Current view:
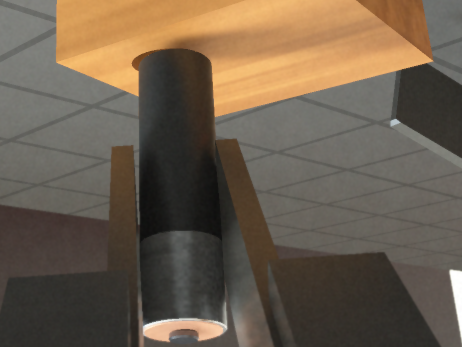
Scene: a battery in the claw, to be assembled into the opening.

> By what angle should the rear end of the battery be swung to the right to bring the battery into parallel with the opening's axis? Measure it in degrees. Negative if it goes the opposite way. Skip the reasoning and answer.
1
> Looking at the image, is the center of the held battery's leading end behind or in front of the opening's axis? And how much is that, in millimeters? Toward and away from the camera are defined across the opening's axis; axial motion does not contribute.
In front, 6.3 mm
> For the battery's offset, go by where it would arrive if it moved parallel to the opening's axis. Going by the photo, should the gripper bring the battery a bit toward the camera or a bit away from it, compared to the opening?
A bit away from the camera, 6.3 mm.
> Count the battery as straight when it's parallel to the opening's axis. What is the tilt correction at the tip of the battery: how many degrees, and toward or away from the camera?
8° toward the camera
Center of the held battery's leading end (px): (175, 65)
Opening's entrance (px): (168, 62)
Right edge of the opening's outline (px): (205, 60)
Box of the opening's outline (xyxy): [131, 48, 205, 75]
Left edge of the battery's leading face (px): (138, 67)
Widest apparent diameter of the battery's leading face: 73 px
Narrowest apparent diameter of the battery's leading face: 36 px
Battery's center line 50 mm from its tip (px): (183, 332)
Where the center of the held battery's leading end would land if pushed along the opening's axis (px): (174, 50)
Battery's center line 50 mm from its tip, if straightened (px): (189, 339)
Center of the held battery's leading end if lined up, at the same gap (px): (169, 77)
